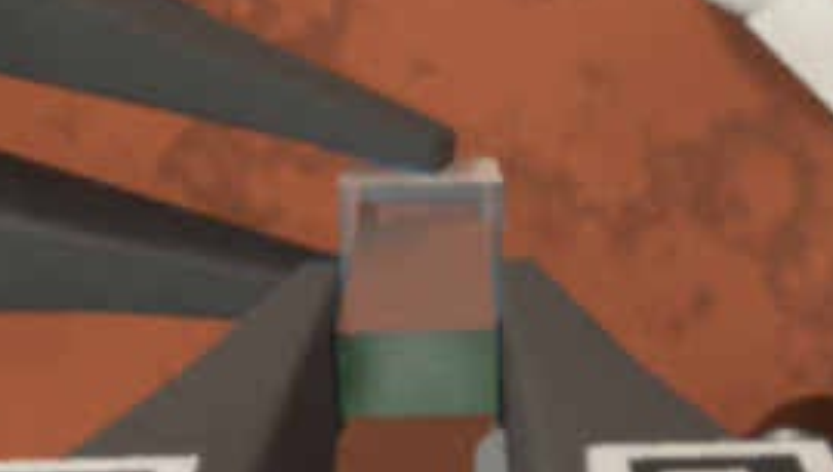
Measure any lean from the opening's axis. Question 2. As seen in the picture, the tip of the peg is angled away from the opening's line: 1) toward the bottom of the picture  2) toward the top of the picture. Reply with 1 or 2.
2

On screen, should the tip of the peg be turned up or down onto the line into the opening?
down
